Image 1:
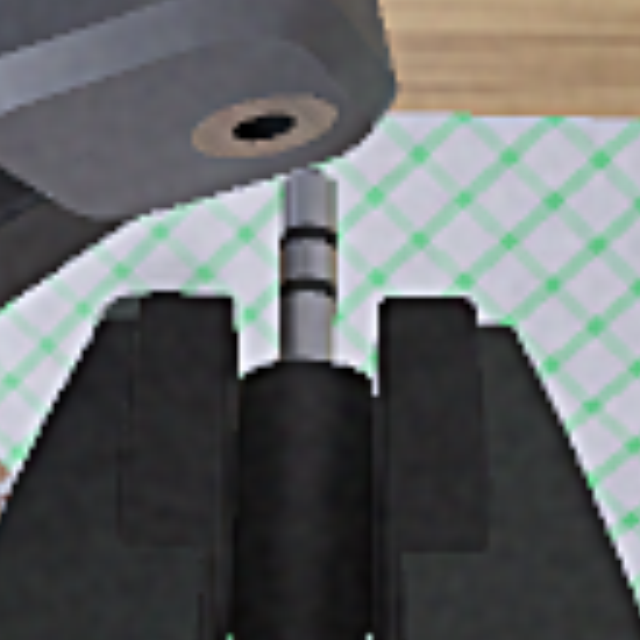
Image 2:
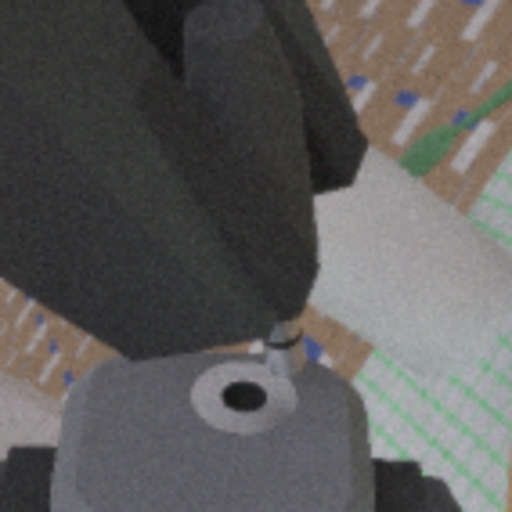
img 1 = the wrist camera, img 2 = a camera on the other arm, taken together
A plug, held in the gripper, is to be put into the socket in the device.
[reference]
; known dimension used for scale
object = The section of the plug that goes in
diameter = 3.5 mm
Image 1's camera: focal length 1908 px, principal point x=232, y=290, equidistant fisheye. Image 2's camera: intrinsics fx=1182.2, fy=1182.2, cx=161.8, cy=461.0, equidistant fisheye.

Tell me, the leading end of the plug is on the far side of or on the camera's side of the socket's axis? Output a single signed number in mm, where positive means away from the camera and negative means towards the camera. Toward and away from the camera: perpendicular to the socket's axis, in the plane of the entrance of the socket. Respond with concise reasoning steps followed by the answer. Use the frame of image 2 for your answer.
Image 2: leading end at x=286, y=365, socket at x=244, y=397
Image 1: leading end at x=309, y=177, socket at x=263, y=126
Let g be the gap along the axis, d the offset away from image 2's camera, and s the offset to the right in image 2
s ≈ 3.5 mm
In image 2 it looks 3.0 mm out along the axis: 0.73 g + 0.69 d - 0.02 s = 3.0
In image 1 it looks 2.2 mm across the axis (right is positive): 0.98 d + 0.21 s = 2.2
Solving: g = 2.8 mm, d = 1.5 mm
Answer: 1.5
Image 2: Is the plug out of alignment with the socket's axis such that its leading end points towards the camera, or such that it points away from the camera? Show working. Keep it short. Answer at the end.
If it were straight, the plug would be seen about 48° from end-on
It's seen about 39° from end-on
Its rear end leans 48 - 39 = 9° towards the camera, so its leading end points away from the camera
Answer: away
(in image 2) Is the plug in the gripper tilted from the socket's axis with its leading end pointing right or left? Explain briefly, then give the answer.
Leading end at x=286, y=365
30 mm back along its center line: x=238, y=92
If it were straight, that would be at x=311, y=53
The difference has a component of 70.1 px left
At about 14.34 px/mm, that's 70.1 / 14.34 = 4.9 mm
Its rear end leans asin(4.9 / 30) = 9° that way, so its leading end points right
Answer: right
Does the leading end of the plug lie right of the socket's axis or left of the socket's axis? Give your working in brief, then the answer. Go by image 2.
Leading end at x=286, y=365, socket at x=244, y=397
Gap along the axis ≈ 2.7 mm
Pushed straight in, it lands at x=284, y=388
Its miss has a component of 39.8 px right
Scale that way ≈ 11.35 px/mm
Offset = 39.8 / 11.35 = 3.5 mm
Answer: right
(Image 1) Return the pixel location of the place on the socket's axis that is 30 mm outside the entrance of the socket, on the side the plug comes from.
x=357, y=600
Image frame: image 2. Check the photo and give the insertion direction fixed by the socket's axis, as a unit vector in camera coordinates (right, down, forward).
[0.01, 0.69, 0.73]
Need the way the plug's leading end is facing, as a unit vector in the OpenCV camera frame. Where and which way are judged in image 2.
[0.19, 0.56, 0.81]
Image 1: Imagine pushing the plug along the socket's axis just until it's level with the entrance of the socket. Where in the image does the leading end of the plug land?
x=301, y=138
